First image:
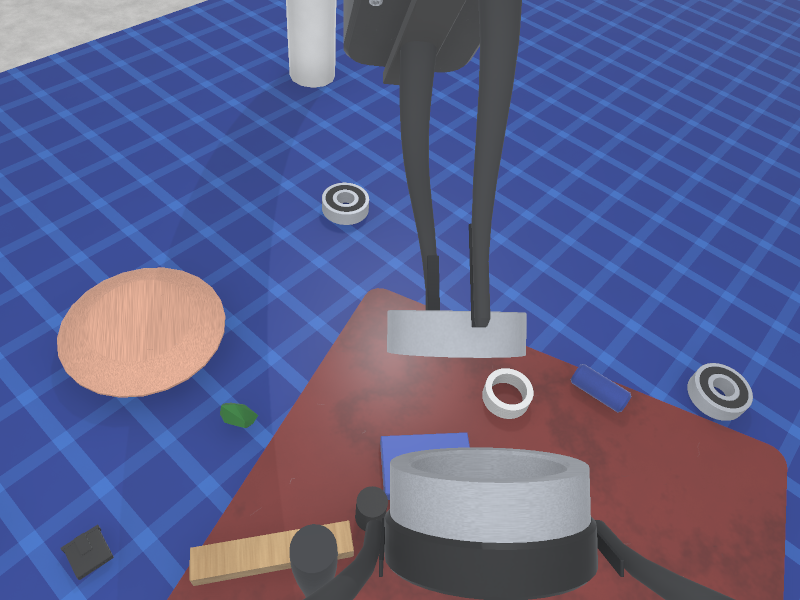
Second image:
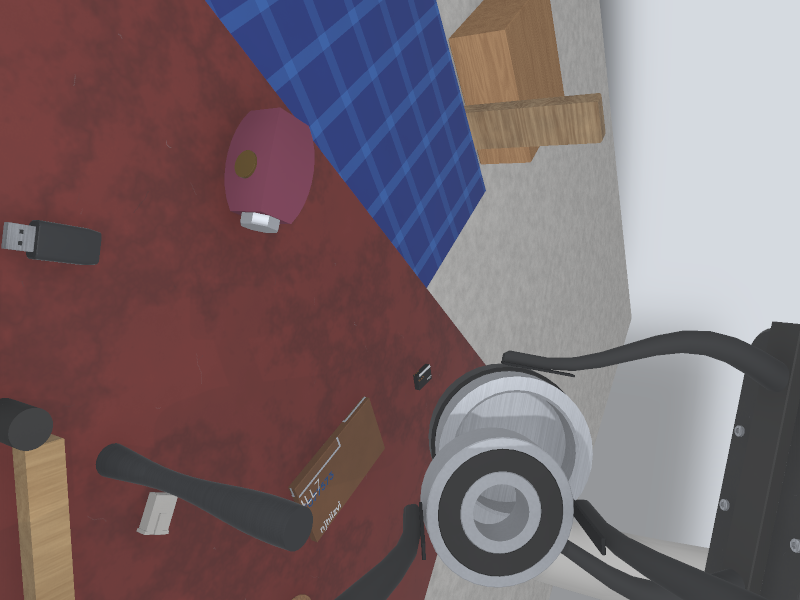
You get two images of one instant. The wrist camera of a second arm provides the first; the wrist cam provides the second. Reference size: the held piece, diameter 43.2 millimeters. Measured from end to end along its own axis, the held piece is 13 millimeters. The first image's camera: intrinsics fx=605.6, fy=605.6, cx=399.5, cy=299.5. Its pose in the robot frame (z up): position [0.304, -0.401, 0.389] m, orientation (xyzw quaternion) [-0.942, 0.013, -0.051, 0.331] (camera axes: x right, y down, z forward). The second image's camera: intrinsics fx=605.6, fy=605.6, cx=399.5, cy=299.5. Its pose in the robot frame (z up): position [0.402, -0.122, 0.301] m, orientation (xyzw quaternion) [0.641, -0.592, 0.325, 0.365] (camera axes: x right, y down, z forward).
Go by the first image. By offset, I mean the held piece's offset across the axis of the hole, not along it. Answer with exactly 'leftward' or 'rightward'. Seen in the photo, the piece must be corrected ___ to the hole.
rightward
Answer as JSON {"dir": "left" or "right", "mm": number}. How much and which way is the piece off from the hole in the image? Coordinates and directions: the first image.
{"dir": "left", "mm": 9.1}
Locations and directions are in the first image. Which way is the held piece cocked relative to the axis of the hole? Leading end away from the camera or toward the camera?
Away
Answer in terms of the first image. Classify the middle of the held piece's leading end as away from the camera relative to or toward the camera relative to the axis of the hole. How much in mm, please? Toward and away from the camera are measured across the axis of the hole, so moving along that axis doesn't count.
13.0 mm away
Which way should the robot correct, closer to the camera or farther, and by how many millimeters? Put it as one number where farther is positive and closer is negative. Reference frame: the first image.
-13.0 mm
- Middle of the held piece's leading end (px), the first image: [455, 352]
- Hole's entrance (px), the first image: [487, 462]
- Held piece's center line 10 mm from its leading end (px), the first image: [456, 321]
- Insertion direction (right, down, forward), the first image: [0.00, 1.00, -0.09]
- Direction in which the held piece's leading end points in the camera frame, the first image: [-0.02, 1.00, -0.03]
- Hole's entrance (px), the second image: [516, 453]
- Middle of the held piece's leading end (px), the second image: [490, 497]
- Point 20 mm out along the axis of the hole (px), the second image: [529, 470]
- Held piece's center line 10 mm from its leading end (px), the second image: [498, 509]
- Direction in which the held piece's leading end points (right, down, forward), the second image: [-0.10, -0.01, 1.00]
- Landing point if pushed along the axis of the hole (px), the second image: [474, 467]
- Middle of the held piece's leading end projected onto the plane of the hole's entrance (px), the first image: [456, 454]
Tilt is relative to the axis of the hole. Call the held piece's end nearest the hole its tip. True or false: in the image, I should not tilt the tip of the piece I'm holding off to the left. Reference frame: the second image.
True
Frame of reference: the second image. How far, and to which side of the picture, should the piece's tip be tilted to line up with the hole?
4° to the right
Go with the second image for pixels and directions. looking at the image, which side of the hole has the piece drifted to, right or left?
left
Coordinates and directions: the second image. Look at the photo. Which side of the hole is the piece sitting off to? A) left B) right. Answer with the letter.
A
